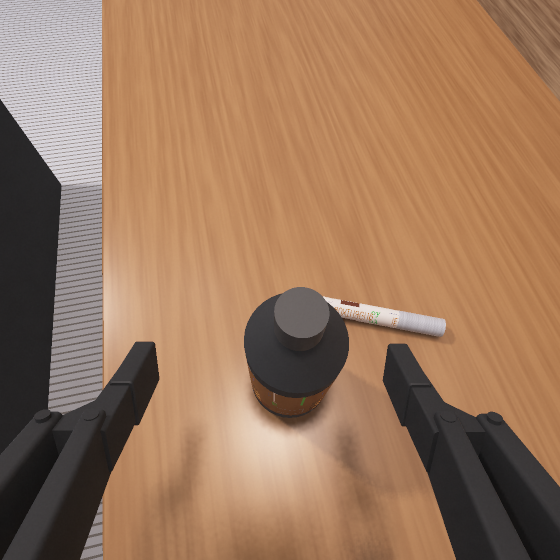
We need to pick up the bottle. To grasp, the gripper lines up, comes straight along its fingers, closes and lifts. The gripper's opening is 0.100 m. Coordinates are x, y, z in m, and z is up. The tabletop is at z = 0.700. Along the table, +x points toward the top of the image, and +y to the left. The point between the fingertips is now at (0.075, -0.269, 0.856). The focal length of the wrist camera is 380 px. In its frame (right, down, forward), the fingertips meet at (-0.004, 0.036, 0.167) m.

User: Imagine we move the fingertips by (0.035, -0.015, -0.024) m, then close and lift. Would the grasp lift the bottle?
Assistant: Yes
